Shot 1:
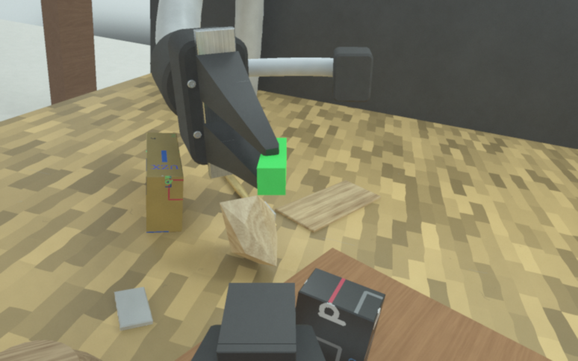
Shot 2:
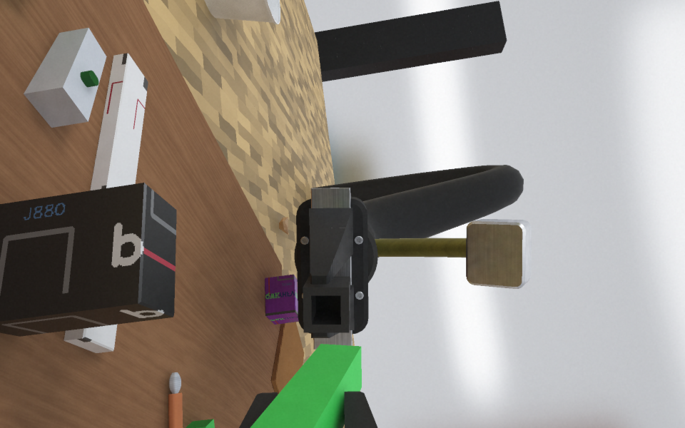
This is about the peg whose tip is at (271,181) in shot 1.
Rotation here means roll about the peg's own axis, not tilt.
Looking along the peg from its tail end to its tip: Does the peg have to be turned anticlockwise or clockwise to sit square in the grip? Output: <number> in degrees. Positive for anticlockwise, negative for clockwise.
0

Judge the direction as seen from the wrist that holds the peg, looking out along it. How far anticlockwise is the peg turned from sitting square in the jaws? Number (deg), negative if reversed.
0

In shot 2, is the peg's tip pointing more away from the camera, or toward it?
away
